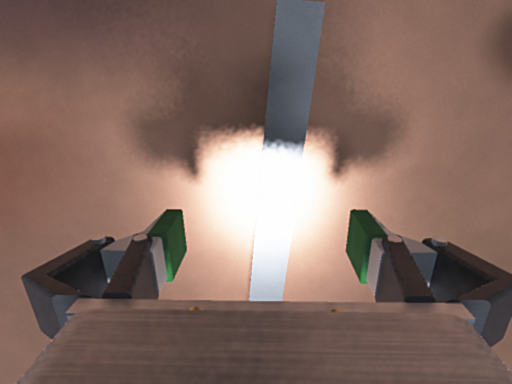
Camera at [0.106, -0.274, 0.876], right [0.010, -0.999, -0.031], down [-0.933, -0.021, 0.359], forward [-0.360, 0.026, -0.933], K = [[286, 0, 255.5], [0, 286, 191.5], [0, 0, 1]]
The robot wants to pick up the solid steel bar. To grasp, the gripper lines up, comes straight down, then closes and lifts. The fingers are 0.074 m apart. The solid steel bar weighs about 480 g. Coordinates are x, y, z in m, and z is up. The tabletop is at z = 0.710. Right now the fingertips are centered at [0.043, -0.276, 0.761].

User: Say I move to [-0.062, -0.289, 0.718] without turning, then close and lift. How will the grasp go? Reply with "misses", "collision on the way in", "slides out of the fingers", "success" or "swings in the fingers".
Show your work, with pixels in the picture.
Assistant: Open fingertips: [229, 329] and [331, 331]
Their height above the table: 0.008 m
Way in: clear.
The fingers overlap it by 0.005 m from their tips.
Width at the pads: 0.021 m
Once gripped, the pads press on it head-on.
Weight: about 480 g
Center of mass: [276, 199], 0.099 m horizontally from the middle of where it's gripped
That's more twist than the pads can resist.
Answer: swings in the fingers
